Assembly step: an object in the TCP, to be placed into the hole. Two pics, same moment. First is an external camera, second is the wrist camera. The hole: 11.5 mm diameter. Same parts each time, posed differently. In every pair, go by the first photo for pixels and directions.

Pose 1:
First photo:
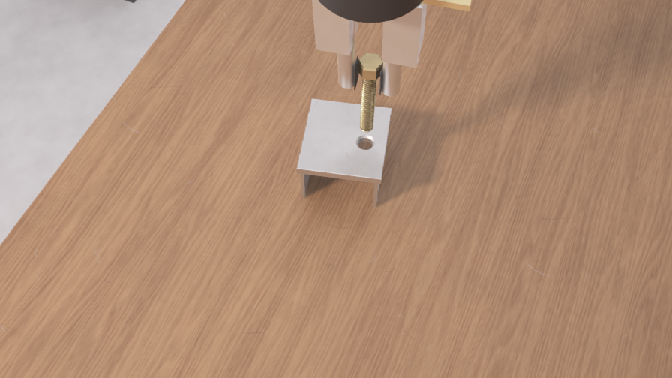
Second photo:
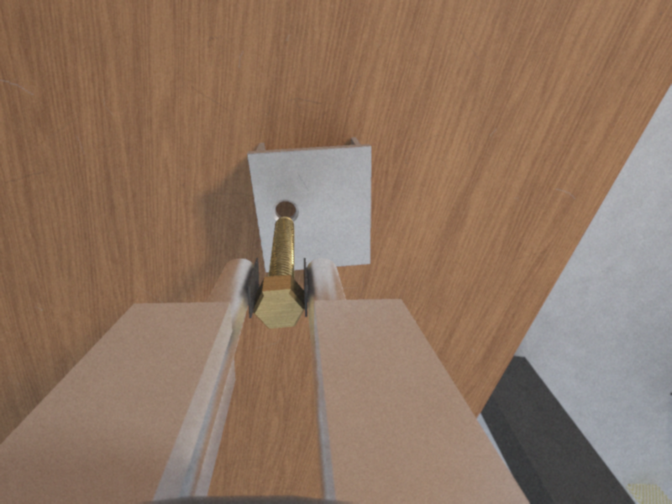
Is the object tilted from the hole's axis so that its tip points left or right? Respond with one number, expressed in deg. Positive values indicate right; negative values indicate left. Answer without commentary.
0.0
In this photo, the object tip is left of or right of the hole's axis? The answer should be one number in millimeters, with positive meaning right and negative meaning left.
0.0
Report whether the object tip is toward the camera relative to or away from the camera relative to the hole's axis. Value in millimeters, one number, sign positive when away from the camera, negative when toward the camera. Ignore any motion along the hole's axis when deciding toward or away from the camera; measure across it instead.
0.0
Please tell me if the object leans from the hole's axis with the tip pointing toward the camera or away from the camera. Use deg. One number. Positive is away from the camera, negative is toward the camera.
0.0
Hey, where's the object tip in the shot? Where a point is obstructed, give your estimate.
(366, 127)
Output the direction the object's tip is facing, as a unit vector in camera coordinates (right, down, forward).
[-0.02, 0.58, 0.81]
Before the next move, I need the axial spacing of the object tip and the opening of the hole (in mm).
17.6

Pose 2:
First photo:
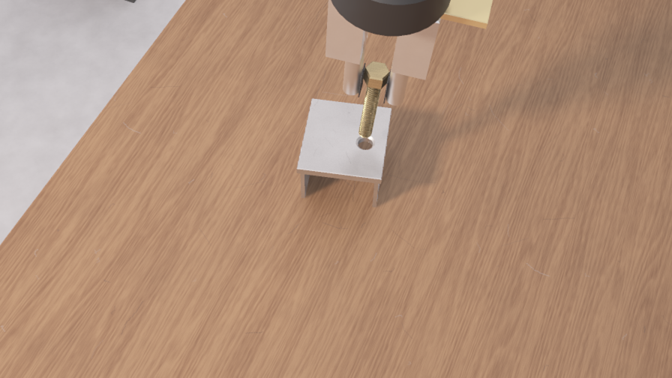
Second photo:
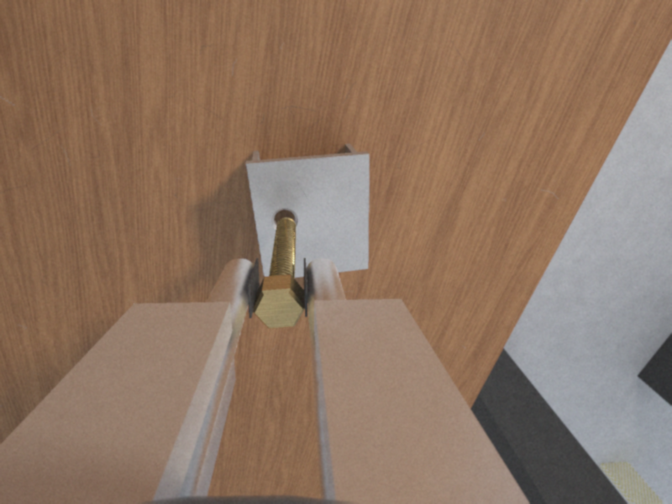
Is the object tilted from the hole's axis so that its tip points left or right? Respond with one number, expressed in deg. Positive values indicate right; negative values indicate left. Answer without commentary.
-4.5
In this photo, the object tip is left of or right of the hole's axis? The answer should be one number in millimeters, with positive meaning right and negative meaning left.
-0.8
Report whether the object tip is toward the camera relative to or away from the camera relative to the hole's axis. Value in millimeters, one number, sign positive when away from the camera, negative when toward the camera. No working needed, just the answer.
-3.4
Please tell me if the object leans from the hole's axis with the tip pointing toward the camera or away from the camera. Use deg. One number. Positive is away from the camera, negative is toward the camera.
+1.4
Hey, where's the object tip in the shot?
(365, 133)
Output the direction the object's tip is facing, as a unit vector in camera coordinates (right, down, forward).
[-0.09, 0.56, 0.82]
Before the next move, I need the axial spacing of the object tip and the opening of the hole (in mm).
15.0
